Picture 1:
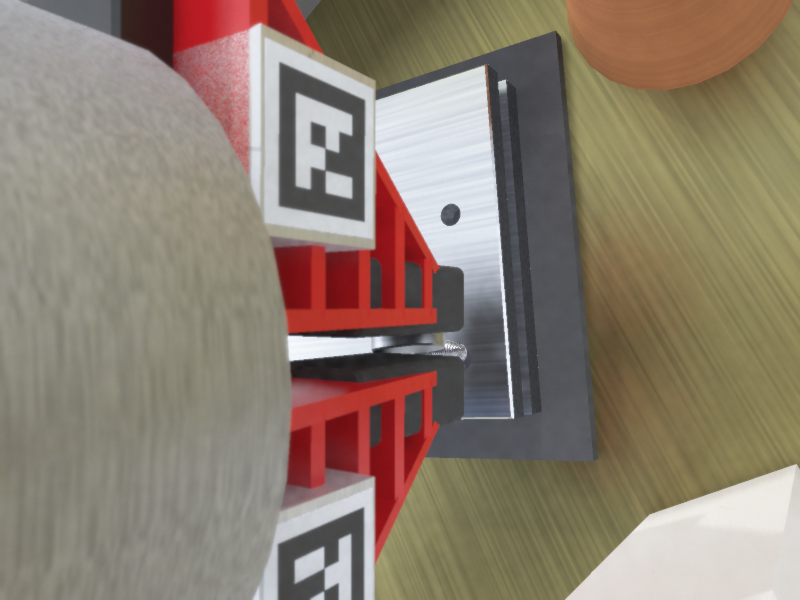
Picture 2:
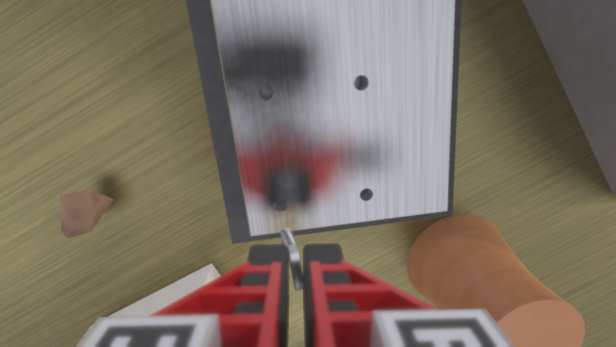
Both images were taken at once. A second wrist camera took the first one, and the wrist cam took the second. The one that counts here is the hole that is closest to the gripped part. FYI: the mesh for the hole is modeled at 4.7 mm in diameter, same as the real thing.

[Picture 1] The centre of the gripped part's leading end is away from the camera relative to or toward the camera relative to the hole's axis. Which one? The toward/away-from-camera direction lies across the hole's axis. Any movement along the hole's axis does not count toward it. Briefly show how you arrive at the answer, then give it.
Picture 1: tip at [457, 353], hole at [460, 359]
Picture 2: tip at [286, 233], hole at [280, 205]
Let g be the gap along the axis, d the offset away from picture 1's camera, and s the offset downward in picture 1
s ≈ -1.1 mm
In picture 1 it looks 0.5 mm out along the axis: 0.46 g + 0.89 d + 0.01 s = 0.5
In picture 2 it looks 8.8 mm out along the axis: 0.39 g - 0.92 d + 0.07 s = 8.8
Solving: g = 10.9 mm, d = -5.0 mm
=> Toward
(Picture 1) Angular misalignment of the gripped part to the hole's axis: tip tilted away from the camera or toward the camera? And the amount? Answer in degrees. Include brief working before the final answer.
Tip at [457, 353]
20 mm back along its center line: [401, 341]
If it were straight, that would be at [398, 355]
The difference has a component of 3.2 px toward the camera
At about 5.35 px/mm, that's 3.2 / 5.35 = 0.6 mm
Its tail end leans asin(0.6 / 20) = 2° that way, so its tip points away from the camera
=> Away, 2 degrees
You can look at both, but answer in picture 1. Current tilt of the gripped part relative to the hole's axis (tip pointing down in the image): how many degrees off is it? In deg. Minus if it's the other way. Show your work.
Tip at [457, 353]
20 mm back along its center line: [401, 341]
If it were straight, that would be at [398, 355]
The difference has a component of 13.7 px up in the image
At about 6.36 px/mm, that's 13.7 / 6.36 = 2.2 mm
Its tail end leans asin(2.2 / 20) = 6° that way, so its tip points down in the image
=> 6
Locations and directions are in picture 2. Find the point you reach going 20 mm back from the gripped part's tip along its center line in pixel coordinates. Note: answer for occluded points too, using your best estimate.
[296, 271]
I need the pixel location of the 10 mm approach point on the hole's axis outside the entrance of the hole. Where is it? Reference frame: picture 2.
[280, 218]
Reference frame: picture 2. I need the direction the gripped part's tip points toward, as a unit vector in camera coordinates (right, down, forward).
[-0.19, -0.32, 0.93]
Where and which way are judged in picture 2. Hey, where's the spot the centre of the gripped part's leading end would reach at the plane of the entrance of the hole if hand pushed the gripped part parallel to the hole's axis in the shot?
[285, 218]
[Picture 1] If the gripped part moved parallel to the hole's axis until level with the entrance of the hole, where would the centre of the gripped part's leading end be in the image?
[482, 352]
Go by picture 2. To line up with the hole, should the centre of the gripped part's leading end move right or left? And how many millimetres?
Left, 1.4 mm
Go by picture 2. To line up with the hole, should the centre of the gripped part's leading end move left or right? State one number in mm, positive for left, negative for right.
1.4
